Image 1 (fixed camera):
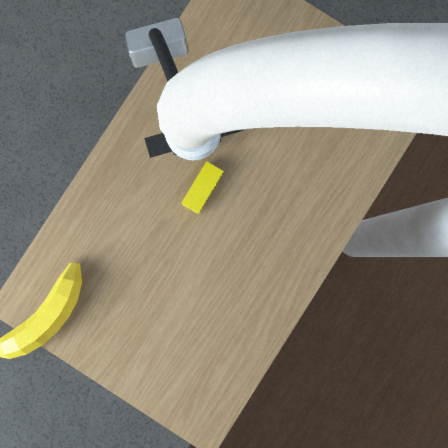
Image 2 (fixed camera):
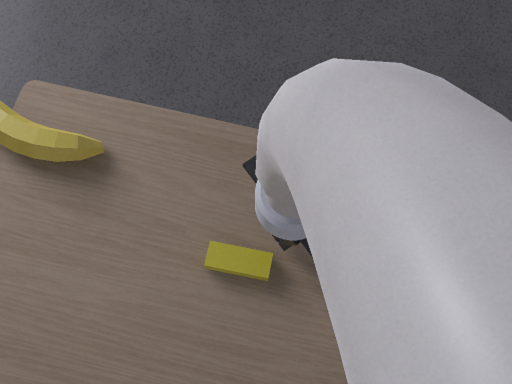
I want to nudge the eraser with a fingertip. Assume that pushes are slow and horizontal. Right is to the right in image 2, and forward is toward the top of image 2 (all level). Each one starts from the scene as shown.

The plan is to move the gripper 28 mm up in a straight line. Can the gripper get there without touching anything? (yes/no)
yes

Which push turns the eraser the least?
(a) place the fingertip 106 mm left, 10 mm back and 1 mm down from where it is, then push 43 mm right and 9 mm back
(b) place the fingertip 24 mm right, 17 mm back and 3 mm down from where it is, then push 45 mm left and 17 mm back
(a)

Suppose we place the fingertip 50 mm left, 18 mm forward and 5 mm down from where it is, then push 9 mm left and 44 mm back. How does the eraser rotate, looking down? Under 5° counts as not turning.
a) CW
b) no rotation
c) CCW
c

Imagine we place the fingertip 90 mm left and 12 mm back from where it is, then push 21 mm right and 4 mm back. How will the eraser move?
It slides along with almost no turn.

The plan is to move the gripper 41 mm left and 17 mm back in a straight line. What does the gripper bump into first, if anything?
The eraser

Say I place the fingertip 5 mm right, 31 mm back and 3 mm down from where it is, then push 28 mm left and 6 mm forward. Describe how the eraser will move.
It slides along with almost no turn.

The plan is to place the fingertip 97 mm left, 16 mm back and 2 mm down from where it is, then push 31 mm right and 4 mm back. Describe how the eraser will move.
It slides along with almost no turn.

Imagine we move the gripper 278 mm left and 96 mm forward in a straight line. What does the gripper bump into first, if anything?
The banana

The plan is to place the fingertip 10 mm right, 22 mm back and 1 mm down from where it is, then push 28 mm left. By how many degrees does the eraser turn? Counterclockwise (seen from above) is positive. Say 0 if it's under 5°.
0

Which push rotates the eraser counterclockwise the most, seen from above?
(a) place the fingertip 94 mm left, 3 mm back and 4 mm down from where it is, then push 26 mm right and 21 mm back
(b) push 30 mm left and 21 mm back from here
(a)

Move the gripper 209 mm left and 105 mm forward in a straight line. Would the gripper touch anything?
Yes
